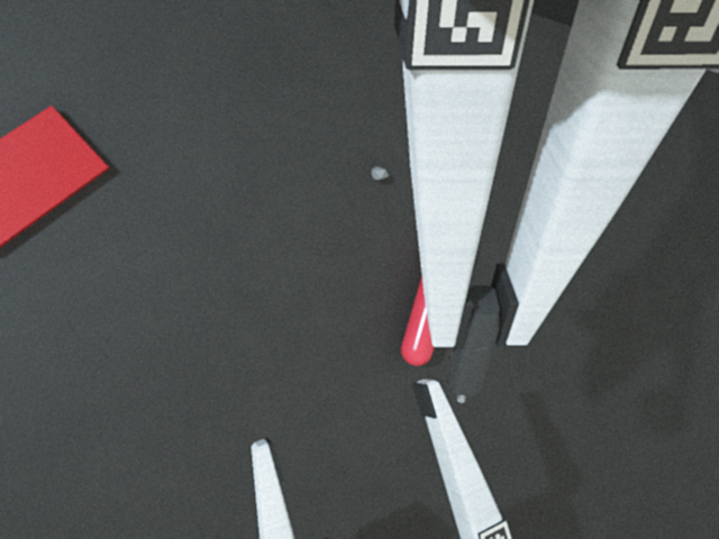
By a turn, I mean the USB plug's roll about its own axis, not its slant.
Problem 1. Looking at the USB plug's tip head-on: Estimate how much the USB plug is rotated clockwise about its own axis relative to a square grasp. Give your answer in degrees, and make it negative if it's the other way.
-4
